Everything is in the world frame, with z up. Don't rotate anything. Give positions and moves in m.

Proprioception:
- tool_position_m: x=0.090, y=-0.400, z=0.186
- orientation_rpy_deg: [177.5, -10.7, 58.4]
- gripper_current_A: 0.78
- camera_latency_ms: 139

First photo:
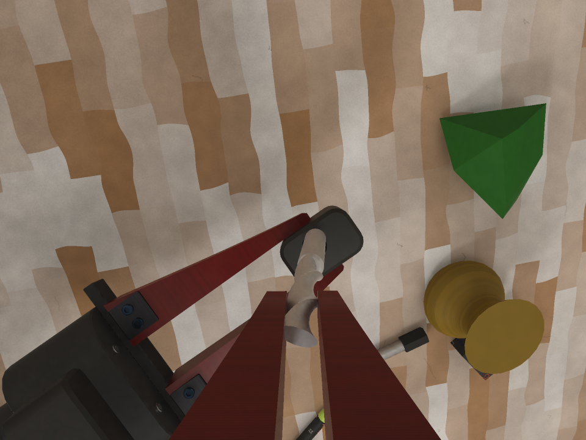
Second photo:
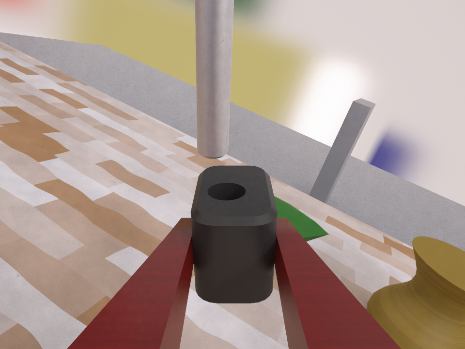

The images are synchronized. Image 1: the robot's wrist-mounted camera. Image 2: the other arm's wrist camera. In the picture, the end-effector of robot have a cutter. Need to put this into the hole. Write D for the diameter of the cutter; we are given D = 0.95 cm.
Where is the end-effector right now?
x=0.090, y=-0.400, z=0.186
